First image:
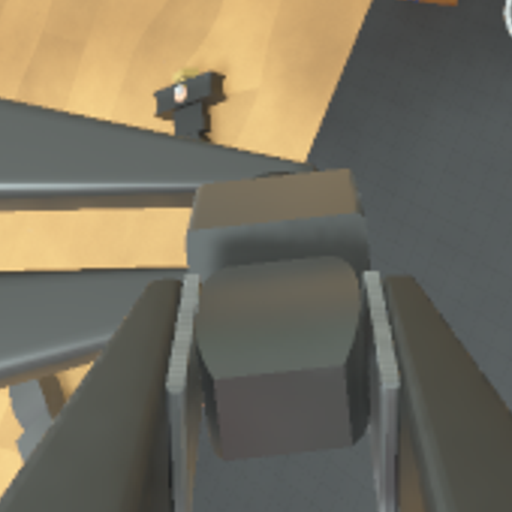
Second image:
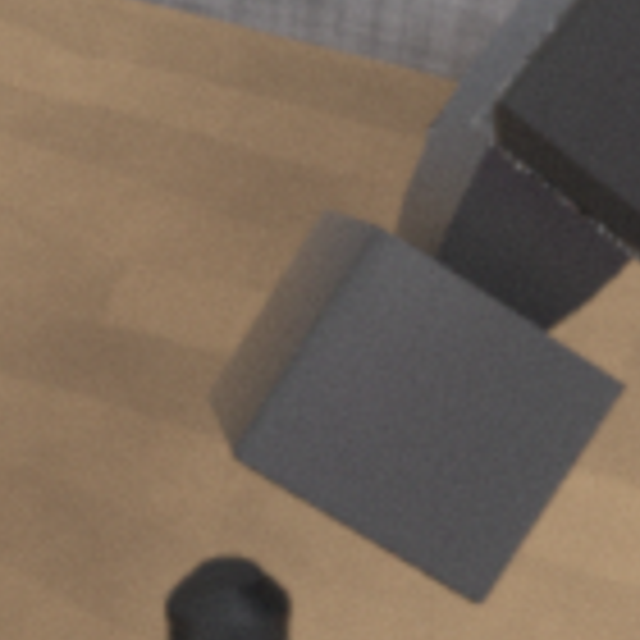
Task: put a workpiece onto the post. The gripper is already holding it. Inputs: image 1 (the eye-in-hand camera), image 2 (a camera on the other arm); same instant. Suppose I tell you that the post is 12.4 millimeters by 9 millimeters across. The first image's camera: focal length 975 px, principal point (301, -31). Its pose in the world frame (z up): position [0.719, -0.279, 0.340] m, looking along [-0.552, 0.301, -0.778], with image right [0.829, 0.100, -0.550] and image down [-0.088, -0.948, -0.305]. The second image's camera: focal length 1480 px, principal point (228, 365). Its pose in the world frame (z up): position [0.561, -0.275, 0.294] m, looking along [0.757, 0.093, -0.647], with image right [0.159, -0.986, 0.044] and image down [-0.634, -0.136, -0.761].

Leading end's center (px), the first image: (281, 240)
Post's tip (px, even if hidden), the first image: (277, 197)
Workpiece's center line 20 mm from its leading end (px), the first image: (282, 305)
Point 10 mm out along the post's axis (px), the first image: (274, 182)
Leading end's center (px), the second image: (331, 493)
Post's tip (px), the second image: (228, 570)
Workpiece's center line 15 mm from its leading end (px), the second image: (446, 314)
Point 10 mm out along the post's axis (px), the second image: (228, 431)
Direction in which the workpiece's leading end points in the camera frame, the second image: [-0.53, 0.84, 0.08]
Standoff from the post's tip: 0.5 cm
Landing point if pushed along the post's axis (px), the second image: (331, 567)
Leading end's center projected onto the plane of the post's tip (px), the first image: (283, 246)

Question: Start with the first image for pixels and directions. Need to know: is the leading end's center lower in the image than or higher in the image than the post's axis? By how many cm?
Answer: 0.7 cm lower

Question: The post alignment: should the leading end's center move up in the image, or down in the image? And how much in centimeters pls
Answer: 0.7 cm up

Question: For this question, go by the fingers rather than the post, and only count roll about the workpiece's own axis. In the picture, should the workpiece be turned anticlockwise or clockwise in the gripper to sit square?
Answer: clockwise

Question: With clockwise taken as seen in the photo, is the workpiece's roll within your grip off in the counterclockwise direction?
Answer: Yes

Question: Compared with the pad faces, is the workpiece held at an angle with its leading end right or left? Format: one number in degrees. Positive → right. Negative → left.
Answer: 0

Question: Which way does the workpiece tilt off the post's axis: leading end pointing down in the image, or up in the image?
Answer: Up

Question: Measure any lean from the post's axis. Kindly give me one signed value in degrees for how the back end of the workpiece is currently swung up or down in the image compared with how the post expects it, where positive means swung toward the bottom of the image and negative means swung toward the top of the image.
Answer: +32°

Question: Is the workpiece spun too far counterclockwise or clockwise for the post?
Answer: Counterclockwise

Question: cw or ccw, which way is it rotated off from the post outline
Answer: ccw

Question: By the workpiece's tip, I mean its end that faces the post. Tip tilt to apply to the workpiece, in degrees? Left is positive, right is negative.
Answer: -2°
